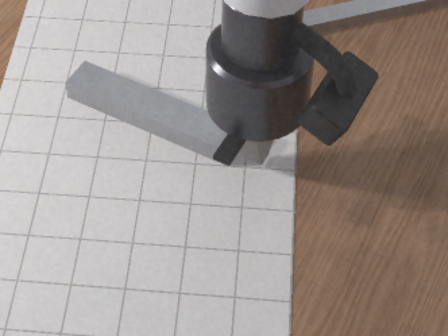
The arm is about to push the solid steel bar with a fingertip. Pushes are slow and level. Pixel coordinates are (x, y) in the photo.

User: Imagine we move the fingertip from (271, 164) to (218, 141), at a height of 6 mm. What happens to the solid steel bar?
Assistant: It slides along with almost no turn.
